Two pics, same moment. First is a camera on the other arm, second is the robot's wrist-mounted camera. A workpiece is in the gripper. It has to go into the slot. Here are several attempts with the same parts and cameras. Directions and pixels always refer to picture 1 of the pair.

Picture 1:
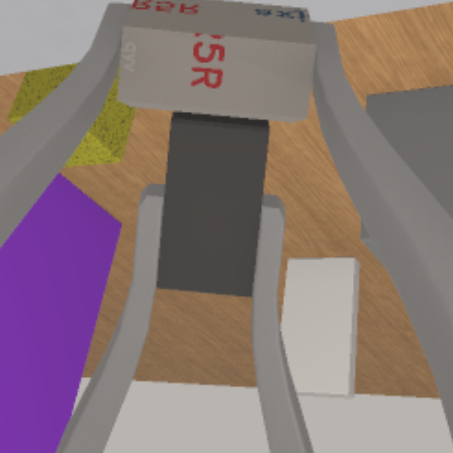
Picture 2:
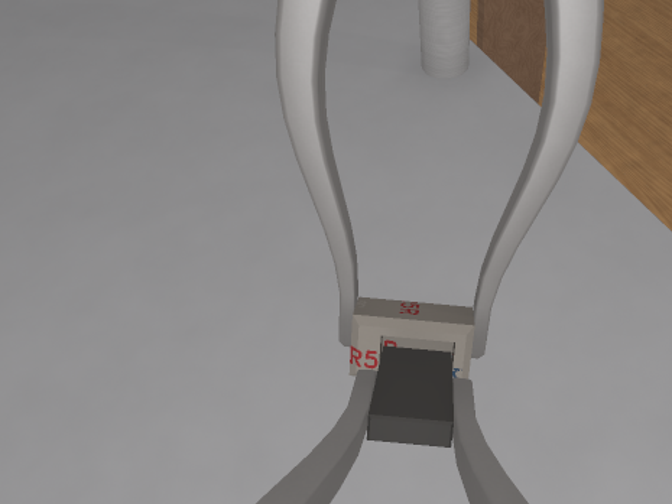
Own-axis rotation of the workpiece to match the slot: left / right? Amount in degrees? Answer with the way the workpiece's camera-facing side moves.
0°
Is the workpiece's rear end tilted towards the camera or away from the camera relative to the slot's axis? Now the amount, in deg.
0°
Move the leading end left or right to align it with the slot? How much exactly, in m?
0.0000 m

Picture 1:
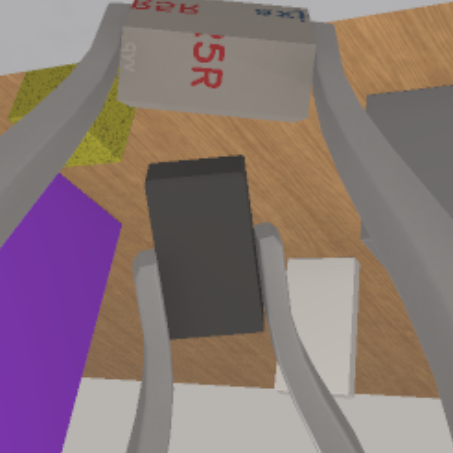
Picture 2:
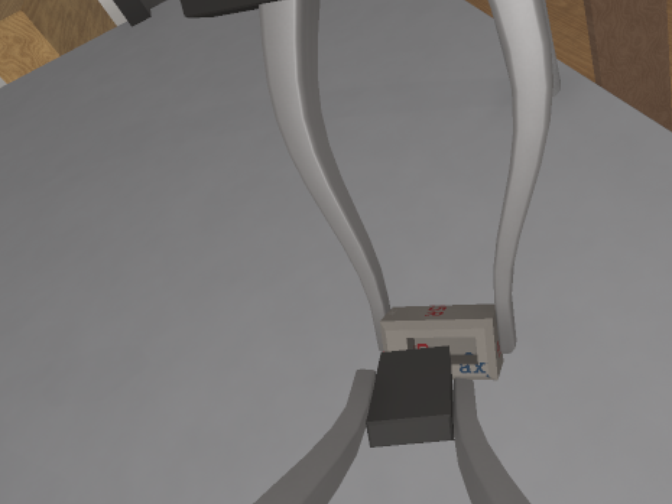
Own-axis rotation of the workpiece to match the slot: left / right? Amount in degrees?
0°
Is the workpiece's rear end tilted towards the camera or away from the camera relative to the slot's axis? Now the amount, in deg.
4° away
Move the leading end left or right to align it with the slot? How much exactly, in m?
0.0040 m right

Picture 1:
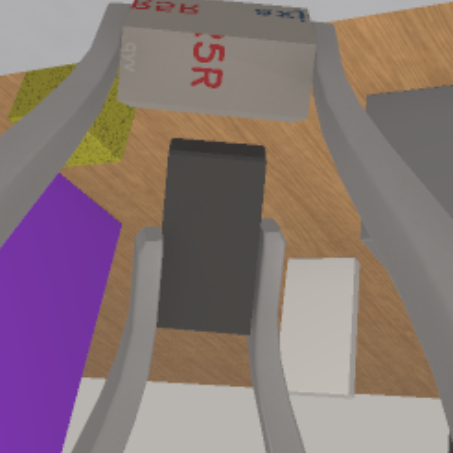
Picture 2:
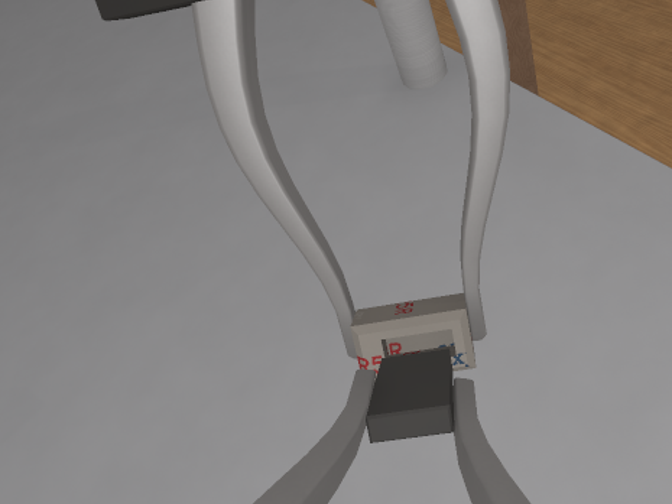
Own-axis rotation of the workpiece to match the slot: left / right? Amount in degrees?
1° left
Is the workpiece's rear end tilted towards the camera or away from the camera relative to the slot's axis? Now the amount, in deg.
4° towards
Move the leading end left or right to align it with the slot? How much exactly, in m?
0.0000 m

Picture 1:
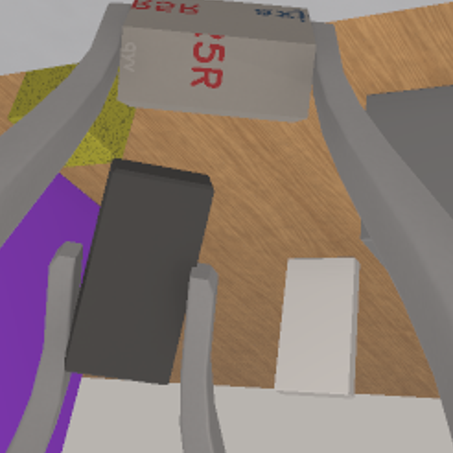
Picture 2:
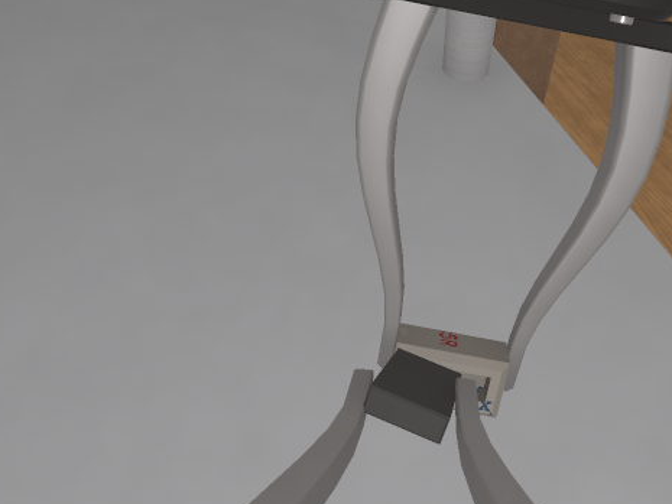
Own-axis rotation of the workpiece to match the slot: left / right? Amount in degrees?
9° left
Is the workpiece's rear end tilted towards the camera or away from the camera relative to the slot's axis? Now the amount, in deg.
12° towards
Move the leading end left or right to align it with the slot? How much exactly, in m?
0.0097 m right

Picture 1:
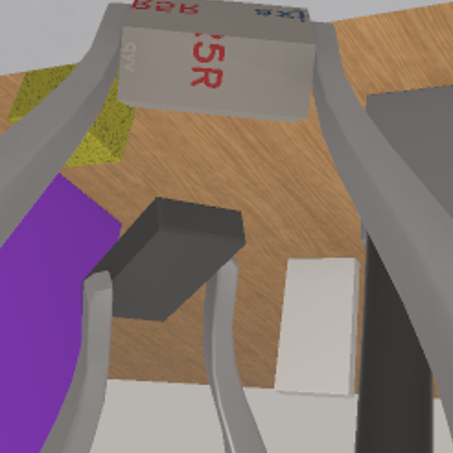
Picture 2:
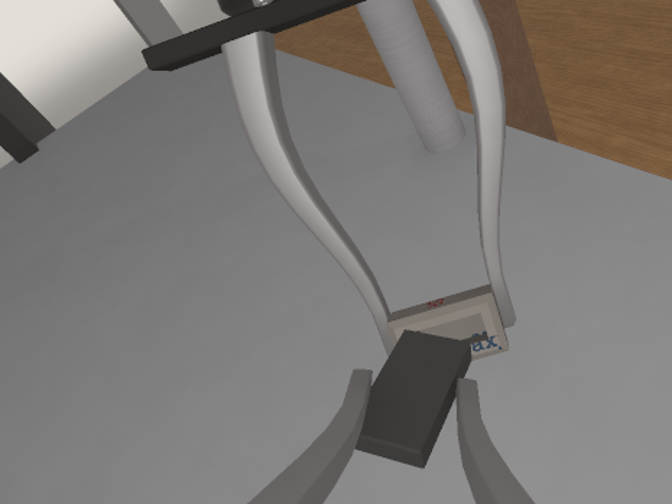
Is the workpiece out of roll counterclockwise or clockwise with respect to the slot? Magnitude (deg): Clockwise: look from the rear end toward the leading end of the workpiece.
18° clockwise
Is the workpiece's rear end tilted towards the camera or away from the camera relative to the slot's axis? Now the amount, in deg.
23° away
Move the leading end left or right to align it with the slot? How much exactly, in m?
0.0015 m right

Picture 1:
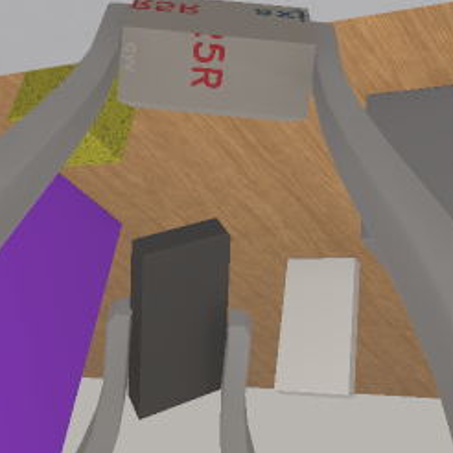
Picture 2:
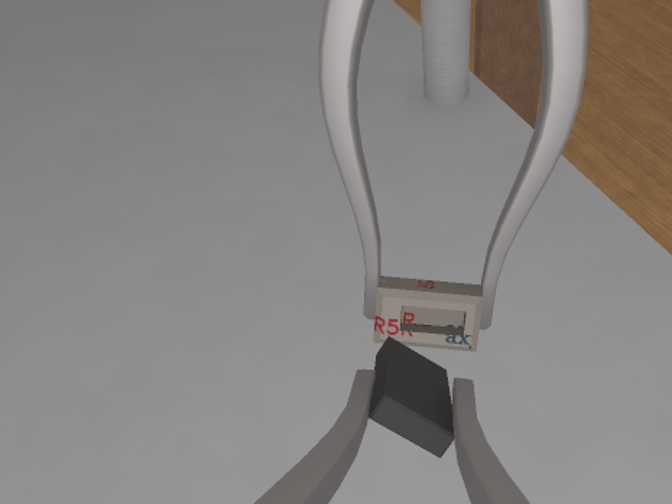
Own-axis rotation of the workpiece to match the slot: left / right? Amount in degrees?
28° left
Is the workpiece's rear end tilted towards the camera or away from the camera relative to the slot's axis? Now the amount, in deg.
0°
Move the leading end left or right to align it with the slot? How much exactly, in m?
0.0054 m right
